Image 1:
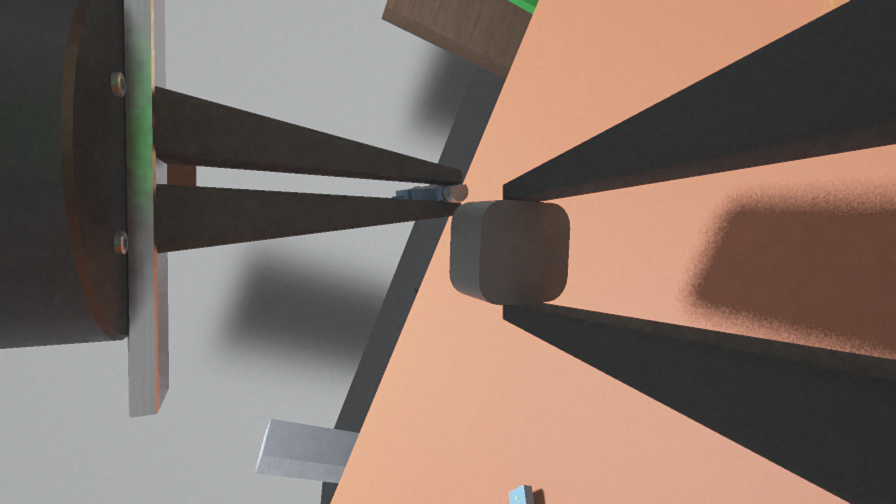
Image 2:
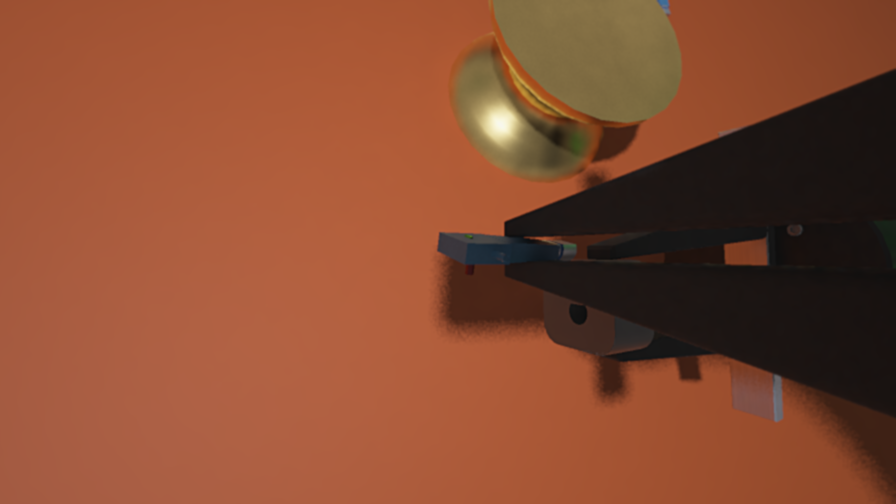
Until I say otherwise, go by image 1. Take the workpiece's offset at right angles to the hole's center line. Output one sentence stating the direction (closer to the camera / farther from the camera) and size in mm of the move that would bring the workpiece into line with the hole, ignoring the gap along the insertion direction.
Move it 6 mm farther from the camera.
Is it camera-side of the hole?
Yes.
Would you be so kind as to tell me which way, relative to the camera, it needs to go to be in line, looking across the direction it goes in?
Away from the camera
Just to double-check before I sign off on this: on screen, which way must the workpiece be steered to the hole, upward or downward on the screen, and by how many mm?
Downward, 19 mm
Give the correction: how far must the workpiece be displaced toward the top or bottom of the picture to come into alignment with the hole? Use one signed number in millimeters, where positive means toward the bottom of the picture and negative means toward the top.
+19 mm
